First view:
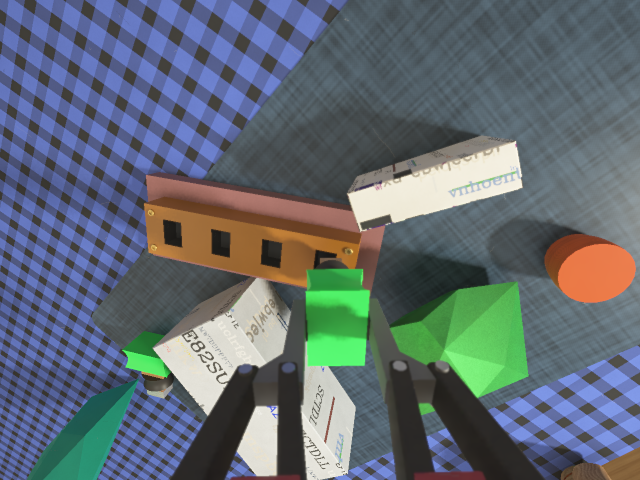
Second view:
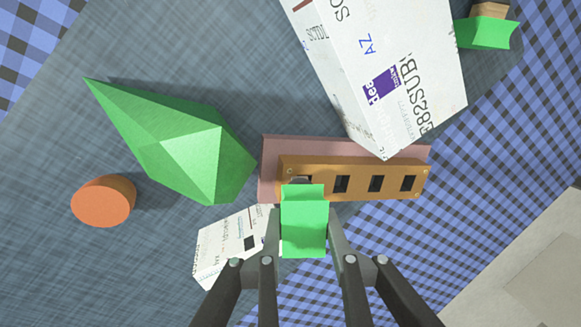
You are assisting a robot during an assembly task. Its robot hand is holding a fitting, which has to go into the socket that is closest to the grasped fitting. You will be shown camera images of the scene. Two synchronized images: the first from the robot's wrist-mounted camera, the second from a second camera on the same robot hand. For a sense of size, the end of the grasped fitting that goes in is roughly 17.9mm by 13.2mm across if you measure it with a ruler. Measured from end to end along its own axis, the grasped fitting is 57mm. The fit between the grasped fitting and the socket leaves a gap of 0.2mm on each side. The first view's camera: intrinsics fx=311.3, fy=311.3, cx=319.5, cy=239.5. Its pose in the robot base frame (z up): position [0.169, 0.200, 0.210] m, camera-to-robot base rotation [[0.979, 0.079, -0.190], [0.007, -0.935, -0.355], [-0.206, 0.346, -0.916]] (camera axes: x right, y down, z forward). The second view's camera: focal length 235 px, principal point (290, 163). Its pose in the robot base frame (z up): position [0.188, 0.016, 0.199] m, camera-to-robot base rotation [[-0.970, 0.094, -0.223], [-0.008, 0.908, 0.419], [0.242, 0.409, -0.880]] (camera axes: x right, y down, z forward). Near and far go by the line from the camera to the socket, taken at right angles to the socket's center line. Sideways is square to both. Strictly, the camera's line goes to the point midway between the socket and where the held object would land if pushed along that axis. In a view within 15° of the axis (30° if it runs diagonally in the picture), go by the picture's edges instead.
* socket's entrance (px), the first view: (324, 264)
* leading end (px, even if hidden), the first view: (330, 270)
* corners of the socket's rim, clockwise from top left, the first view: (315, 249), (337, 253), (333, 279), (312, 275)
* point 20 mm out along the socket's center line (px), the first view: (317, 279)
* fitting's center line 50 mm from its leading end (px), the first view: (335, 320)
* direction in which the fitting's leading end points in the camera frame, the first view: [-0.02, -0.39, 0.92]
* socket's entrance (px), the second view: (303, 184)
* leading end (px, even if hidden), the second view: (299, 185)
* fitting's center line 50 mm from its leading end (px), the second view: (303, 223)
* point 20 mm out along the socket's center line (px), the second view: (310, 197)
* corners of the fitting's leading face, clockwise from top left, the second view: (291, 176), (307, 176), (306, 194), (291, 194)
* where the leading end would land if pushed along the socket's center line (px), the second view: (298, 183)
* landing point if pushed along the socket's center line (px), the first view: (331, 267)

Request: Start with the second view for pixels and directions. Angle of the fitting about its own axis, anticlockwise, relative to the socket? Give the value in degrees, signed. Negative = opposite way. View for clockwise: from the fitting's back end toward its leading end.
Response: 7.1

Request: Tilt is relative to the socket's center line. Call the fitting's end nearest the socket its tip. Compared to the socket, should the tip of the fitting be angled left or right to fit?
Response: Left.

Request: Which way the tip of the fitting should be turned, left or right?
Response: It should be turned to the left.

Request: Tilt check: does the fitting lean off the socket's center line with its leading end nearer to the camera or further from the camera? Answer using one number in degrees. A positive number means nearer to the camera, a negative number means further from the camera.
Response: -7.8

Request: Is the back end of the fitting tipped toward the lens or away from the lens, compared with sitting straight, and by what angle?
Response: Toward the lens, 7.8°

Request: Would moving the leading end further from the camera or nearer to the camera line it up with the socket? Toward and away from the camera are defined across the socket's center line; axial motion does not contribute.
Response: further
